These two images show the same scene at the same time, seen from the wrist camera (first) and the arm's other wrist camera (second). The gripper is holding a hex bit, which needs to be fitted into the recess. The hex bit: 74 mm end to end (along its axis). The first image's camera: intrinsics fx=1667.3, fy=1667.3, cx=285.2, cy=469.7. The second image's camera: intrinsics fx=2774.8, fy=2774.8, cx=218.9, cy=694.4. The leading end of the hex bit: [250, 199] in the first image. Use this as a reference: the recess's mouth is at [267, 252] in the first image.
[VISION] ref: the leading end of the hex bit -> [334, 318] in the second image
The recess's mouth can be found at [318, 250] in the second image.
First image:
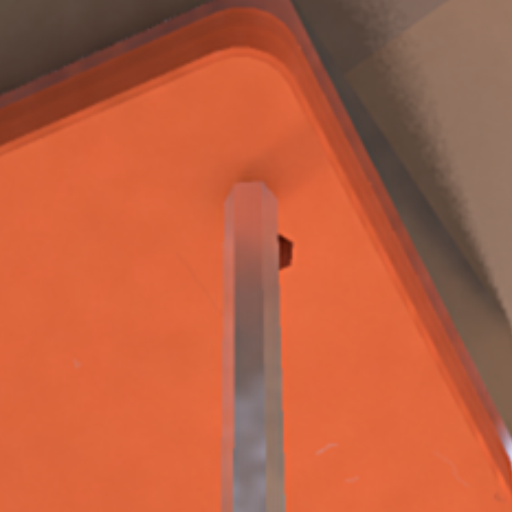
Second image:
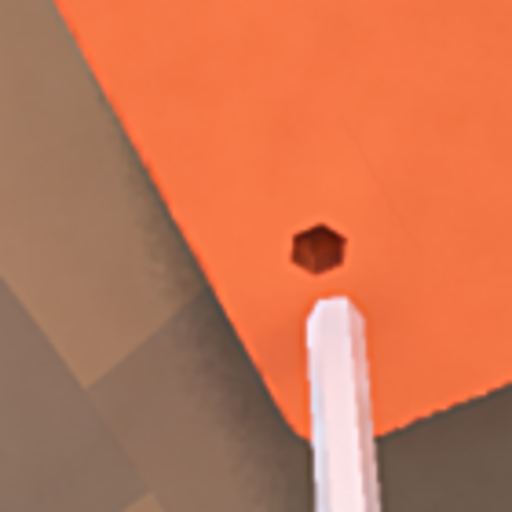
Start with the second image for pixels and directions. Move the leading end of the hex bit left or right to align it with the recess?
left

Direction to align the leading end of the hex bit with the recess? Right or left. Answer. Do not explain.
left

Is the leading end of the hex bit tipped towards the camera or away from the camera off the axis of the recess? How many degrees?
away, 4°

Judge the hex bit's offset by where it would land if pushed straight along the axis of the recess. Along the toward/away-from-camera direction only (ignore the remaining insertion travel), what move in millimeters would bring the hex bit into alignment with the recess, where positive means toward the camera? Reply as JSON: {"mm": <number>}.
{"mm": 5.6}

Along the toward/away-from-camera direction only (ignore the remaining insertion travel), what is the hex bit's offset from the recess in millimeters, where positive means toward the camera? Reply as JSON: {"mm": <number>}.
{"mm": -5.6}

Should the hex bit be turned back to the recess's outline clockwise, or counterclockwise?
counterclockwise

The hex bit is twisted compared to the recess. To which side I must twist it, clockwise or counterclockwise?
Counterclockwise

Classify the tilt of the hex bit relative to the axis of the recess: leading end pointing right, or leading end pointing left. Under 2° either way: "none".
none
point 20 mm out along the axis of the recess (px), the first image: [265, 410]
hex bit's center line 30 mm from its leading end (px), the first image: [252, 472]
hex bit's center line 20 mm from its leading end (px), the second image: [344, 457]
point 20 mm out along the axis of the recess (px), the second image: [332, 401]
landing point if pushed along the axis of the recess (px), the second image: [334, 313]
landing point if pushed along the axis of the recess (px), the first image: [250, 194]
